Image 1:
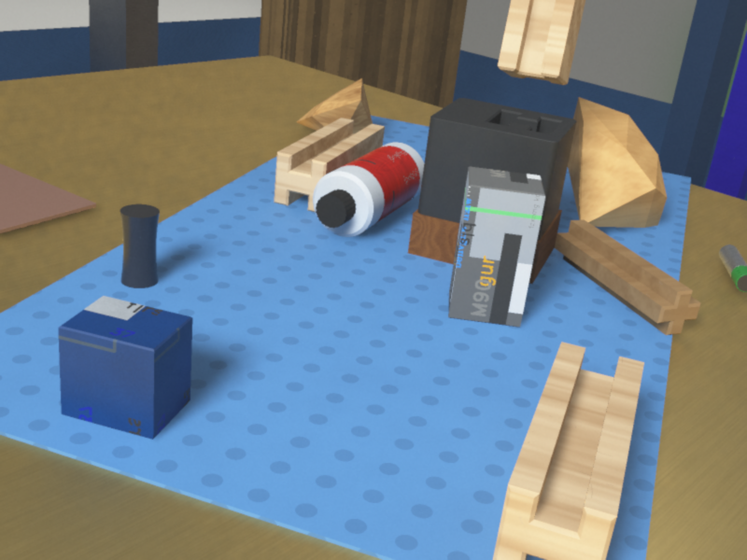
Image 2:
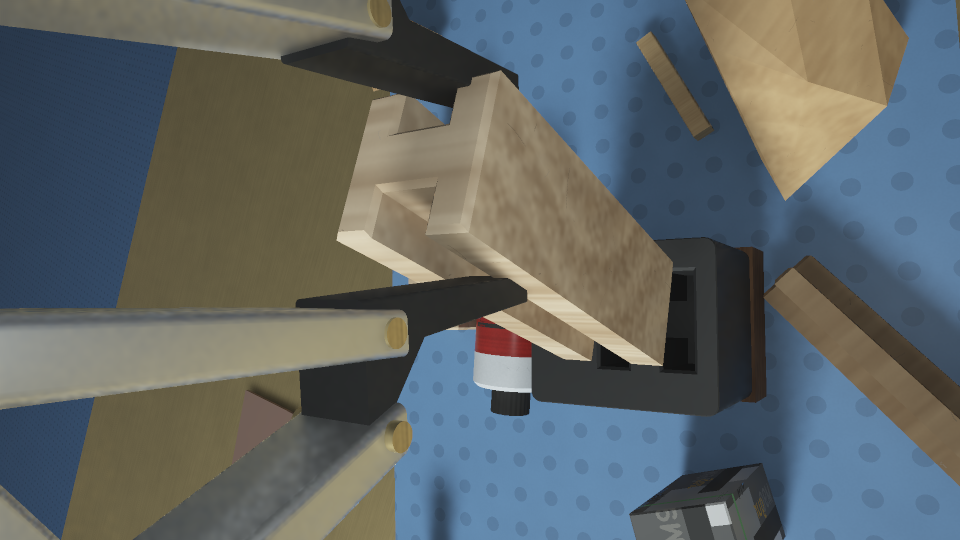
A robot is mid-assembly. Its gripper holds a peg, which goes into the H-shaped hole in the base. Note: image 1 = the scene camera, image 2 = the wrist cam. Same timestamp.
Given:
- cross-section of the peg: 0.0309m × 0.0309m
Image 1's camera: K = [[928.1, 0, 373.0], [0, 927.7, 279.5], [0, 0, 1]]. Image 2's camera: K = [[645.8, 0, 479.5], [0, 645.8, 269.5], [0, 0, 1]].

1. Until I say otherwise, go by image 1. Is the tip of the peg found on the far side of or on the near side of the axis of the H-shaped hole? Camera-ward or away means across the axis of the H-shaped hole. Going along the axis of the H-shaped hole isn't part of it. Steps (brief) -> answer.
Image 1: tip at (532, 77), H-shaped hole at (524, 121)
Image 2: tip at (618, 313), H-shaped hole at (644, 319)
Let g be the gap along the axis, d the offset away from image 1's camera, and s the offset to the right in image 1
s ≈ 0.3 mm
In image 1 it looks 22.3 mm out along the axis: 0.97 g + 0.23 d = 22.3
In image 2 it looks -2.3 mm across the axis (down is positive): -0.99 d - 0.15 s = -2.3
Solving: g = 22.4 mm, d = 2.3 mm
So: far side

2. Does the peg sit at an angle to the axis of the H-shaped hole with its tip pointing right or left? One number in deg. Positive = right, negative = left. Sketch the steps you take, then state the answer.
Tip at (532, 77)
30 mm back along its center line: (545, 17)
If it were straight, that would be at (543, 16)
The difference has a component of 2.0 px right
At about 2.02 px/mm, that's 2.0 / 2.02 = 1.0 mm
Its rear end leans asin(1.0 / 30) = 2° that way, so its tip points left
So: -2

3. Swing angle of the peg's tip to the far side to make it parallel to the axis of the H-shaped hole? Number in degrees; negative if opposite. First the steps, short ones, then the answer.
If it were straight, the peg would be seen about 79° from end-on
It's seen about 96° from end-on
Its rear end leans 96 - 79 = 17° to the far side, so its tip points to the near side
So: 17

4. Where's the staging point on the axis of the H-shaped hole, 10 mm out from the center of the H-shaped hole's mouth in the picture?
(527, 102)

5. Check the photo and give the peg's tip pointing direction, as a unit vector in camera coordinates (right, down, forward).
[-0.19, 0.97, 0.14]

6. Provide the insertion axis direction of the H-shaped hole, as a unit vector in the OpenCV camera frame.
[-0.11, 0.91, 0.41]

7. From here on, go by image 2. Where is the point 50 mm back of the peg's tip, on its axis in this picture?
(541, 254)

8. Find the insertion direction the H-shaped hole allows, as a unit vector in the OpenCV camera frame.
[0.55, 0.06, 0.83]

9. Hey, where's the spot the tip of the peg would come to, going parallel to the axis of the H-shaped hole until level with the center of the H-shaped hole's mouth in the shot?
(643, 313)

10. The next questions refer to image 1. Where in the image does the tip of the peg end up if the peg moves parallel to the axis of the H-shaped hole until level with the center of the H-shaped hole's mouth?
(525, 120)
